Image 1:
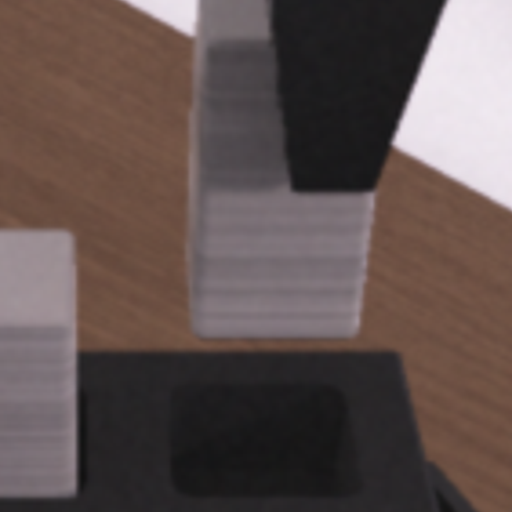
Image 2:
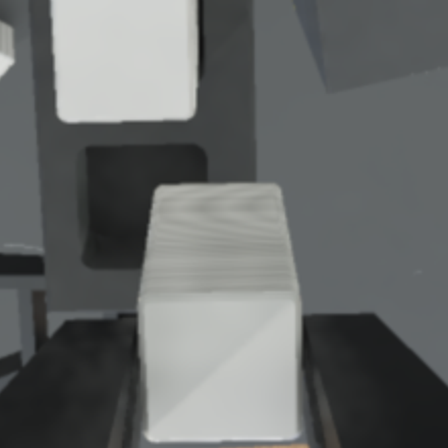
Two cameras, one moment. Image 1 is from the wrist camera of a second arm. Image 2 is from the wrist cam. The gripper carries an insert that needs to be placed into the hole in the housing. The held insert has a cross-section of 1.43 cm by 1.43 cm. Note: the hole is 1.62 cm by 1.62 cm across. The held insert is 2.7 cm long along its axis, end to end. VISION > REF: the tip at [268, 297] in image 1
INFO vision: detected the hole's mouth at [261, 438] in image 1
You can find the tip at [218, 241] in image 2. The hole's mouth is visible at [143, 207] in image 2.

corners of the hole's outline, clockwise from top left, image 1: [166, 383], [343, 383], [365, 497], [172, 497]
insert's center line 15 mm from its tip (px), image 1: [280, 144]
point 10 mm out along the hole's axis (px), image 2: [137, 241]
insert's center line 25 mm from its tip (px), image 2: [220, 357]
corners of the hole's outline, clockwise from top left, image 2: [73, 146], [207, 143], [210, 267], [80, 270]
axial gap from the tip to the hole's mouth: 8.7 mm
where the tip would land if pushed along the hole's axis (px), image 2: [218, 211]
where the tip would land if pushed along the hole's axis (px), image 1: [262, 376]
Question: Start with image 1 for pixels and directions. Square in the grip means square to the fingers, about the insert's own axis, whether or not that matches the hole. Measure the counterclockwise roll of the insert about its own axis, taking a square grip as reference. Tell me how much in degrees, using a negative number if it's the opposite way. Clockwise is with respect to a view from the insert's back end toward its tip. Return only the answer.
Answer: 0.0
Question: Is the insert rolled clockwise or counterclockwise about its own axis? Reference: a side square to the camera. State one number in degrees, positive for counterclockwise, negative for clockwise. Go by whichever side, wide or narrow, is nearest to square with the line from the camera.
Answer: 7.1
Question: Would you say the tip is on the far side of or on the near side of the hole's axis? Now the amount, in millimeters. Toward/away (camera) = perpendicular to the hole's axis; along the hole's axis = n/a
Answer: far side, 9.3 mm
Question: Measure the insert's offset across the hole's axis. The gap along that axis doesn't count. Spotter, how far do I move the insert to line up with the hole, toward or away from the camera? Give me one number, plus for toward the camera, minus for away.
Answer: +9.3 mm
